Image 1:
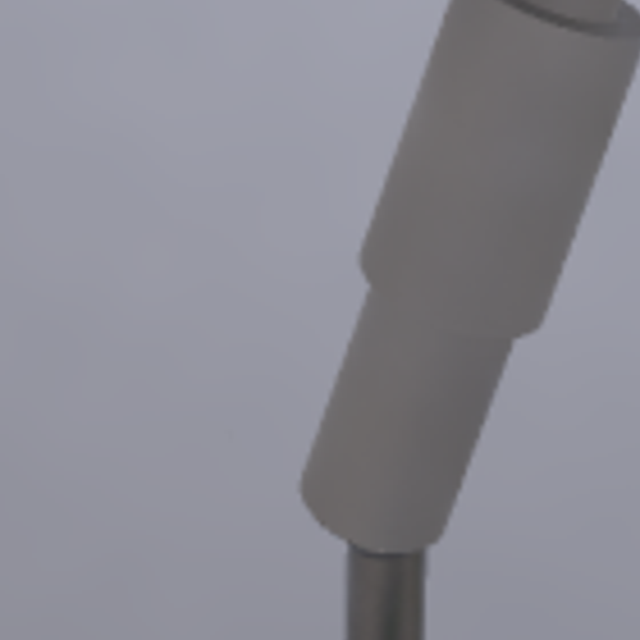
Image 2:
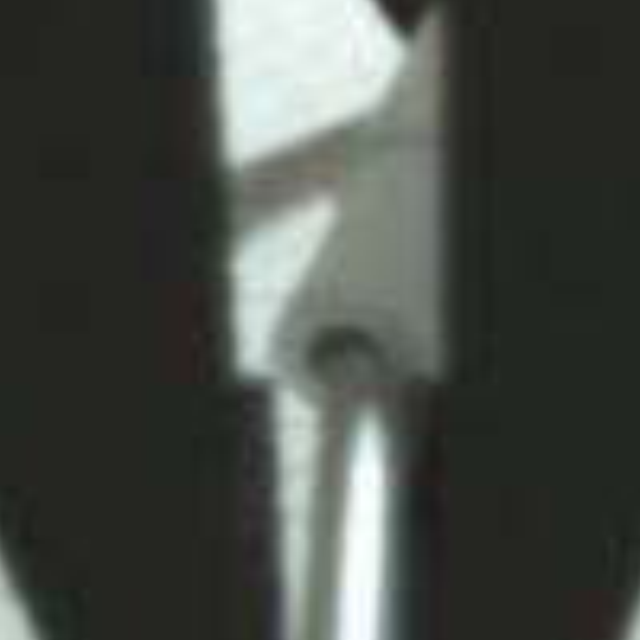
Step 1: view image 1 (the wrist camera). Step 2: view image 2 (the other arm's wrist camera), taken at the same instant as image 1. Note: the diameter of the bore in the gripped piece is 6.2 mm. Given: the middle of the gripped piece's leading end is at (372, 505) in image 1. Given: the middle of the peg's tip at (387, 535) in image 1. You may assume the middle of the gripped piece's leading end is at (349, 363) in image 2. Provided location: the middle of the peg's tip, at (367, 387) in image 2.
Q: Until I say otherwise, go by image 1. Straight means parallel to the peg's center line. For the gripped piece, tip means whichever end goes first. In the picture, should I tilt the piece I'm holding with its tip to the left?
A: No
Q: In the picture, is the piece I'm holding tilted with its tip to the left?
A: Yes
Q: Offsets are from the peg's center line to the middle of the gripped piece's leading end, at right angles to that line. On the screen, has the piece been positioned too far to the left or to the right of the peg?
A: It has been positioned too far to the left.
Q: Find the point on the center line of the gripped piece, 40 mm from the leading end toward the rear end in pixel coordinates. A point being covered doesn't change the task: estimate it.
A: (552, 8)
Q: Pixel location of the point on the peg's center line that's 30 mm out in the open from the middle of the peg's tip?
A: (398, 145)
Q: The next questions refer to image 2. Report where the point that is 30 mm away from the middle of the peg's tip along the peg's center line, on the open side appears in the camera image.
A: (379, 179)
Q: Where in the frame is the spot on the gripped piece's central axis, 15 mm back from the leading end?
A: (415, 237)
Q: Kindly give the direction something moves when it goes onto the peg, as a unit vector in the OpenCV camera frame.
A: [0.00, 0.52, -0.85]
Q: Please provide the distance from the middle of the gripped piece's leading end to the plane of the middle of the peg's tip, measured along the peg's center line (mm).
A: 2.7 mm
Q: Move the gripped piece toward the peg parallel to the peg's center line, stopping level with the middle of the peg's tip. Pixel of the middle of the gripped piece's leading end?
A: (347, 385)
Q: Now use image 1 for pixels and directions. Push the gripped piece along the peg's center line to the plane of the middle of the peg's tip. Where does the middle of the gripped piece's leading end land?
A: (371, 540)
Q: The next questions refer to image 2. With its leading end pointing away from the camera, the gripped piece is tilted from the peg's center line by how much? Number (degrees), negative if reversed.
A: 8
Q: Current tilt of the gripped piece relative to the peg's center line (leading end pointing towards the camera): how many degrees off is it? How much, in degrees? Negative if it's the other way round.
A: -8
